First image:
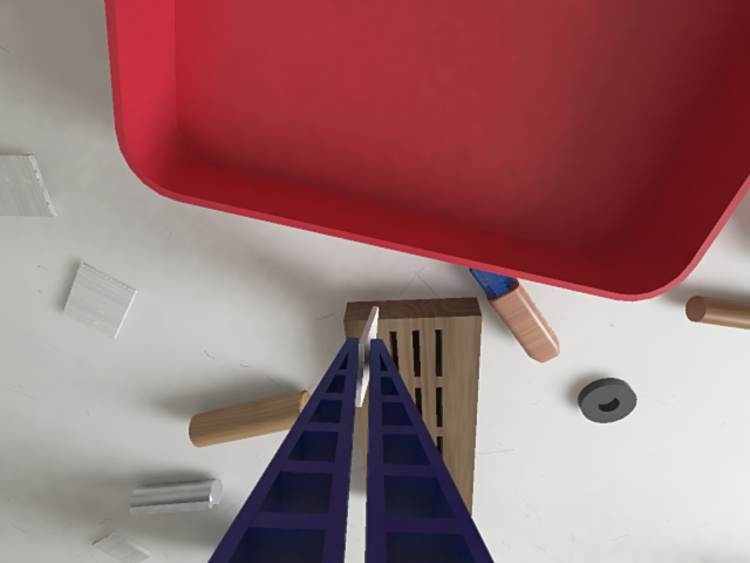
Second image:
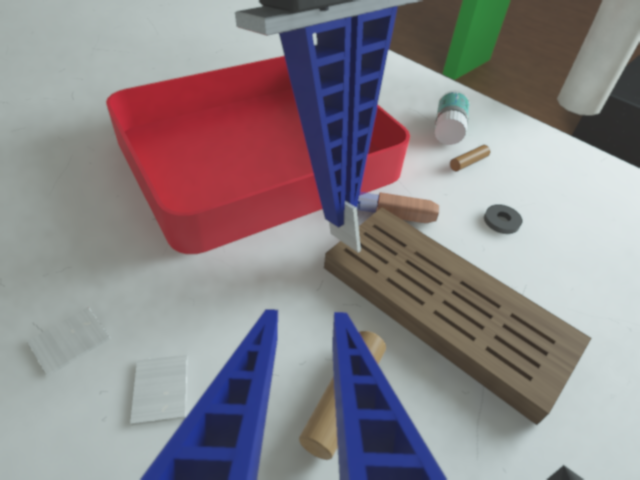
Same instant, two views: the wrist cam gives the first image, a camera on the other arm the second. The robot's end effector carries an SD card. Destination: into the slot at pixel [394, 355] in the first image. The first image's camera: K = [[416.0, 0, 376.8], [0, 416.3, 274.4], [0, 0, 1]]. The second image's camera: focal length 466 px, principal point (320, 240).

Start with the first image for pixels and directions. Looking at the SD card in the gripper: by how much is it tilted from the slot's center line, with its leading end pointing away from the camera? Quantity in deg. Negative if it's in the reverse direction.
11
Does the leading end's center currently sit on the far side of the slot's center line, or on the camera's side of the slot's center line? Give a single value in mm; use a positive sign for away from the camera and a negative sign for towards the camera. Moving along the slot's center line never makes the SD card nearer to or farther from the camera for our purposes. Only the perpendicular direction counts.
-13
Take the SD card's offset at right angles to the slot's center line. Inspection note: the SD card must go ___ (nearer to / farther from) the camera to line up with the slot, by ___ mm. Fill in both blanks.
Farther from, 13 mm
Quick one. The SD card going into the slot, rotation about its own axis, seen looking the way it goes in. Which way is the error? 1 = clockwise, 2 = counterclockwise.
1
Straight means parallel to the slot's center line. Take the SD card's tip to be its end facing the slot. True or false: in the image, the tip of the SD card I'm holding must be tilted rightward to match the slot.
False
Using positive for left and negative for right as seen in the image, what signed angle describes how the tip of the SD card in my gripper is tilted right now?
-5°
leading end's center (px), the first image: (373, 333)
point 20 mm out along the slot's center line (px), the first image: (393, 389)
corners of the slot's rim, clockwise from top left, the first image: (389, 331), (396, 331), (399, 377), (392, 377)
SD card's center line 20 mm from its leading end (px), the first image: (365, 358)
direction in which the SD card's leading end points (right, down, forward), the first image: [0.14, -0.30, 0.94]
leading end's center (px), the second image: (345, 242)
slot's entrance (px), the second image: (370, 251)
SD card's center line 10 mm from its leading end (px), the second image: (343, 229)
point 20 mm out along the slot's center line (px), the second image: (375, 228)
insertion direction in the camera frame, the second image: [-0.07, 0.68, 0.73]
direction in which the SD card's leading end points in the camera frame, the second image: [0.13, 0.73, 0.67]
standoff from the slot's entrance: 3 mm
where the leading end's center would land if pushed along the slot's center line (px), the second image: (344, 245)
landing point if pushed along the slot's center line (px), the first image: (374, 328)
